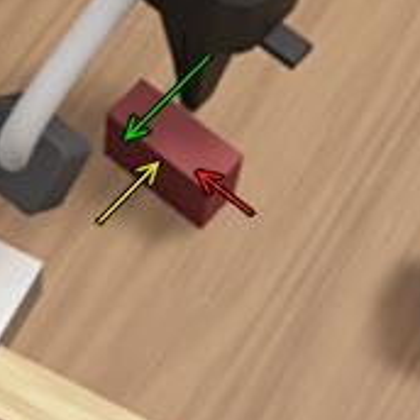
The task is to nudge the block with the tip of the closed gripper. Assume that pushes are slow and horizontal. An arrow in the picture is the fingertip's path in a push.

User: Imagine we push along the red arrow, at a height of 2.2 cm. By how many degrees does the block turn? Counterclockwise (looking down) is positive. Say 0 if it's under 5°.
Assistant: 0
